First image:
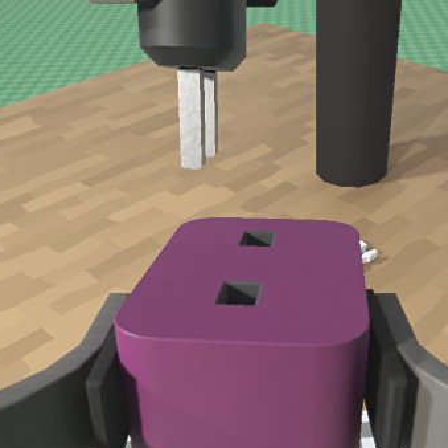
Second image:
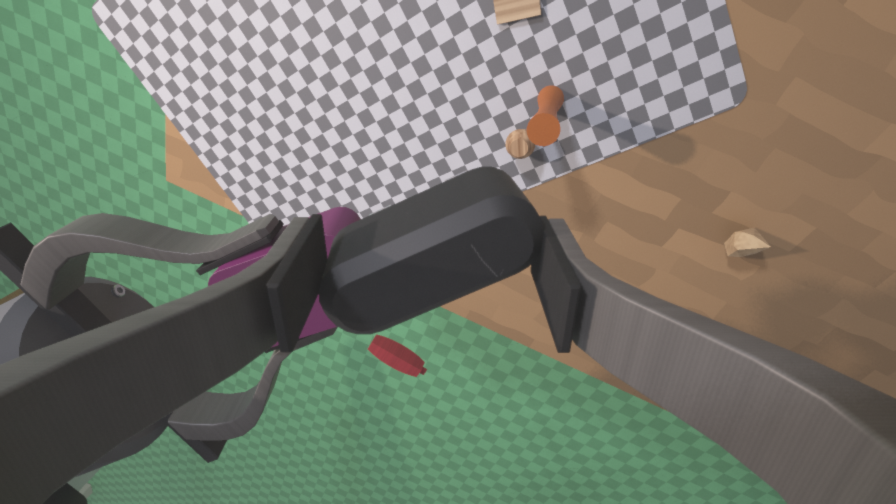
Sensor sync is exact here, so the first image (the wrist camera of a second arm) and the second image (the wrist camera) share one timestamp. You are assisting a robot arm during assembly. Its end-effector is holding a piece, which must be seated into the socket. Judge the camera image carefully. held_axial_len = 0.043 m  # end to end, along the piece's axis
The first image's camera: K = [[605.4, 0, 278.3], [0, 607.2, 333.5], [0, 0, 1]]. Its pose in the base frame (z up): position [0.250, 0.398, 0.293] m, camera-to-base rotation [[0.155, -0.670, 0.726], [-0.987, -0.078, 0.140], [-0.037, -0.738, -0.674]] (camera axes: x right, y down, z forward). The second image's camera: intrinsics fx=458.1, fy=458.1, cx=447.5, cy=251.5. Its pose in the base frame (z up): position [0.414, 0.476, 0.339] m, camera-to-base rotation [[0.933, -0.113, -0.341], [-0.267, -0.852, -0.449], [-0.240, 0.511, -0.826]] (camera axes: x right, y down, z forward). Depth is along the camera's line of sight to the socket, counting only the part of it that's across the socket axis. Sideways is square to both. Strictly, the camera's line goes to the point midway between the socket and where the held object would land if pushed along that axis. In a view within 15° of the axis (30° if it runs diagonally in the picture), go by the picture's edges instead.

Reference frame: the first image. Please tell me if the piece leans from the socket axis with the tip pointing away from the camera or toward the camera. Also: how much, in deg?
Toward, 5°
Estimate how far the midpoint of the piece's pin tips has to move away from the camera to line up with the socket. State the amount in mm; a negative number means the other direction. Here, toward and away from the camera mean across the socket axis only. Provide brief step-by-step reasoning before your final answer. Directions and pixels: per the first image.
The first image: tip at (201, 160), socket at (249, 262)
The second image: tip at (420, 198), socket at (294, 291)
Let g be the gap along the axis, d the offset away from the first image's camera, and s the offset to the right in the first image
s ≈ -7.7 mm
In the first image it looks 21.9 mm out along the axis: 0.93 g + 0.36 d + 0.02 s = 21.9
In the second image it looks -35.8 mm out along the axis: 0.6 g - 0.7 d + 0.38 s = -35.8
Solving: g = 4.2 mm, d = 50.5 mm
=> -50.5
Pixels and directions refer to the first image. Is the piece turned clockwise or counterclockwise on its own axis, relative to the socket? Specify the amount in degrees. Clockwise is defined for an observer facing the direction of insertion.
Counterclockwise, 3°
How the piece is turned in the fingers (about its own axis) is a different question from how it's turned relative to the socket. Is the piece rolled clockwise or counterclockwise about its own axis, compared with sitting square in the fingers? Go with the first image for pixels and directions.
Counterclockwise
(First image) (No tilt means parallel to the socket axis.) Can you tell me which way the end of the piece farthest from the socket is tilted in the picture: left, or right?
Right
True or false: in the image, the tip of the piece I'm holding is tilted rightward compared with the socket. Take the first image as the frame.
False
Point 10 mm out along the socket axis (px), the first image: (248, 194)
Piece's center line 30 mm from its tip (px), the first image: (197, 3)
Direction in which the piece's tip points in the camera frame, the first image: [-0.02, 0.93, 0.38]
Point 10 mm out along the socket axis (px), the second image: (284, 310)
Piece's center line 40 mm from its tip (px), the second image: (431, 269)
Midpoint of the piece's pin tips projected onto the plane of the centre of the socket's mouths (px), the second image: (421, 192)
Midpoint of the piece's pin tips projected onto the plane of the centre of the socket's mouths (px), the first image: (202, 181)
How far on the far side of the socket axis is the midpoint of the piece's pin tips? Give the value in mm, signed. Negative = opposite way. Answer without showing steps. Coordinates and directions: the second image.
-45.2
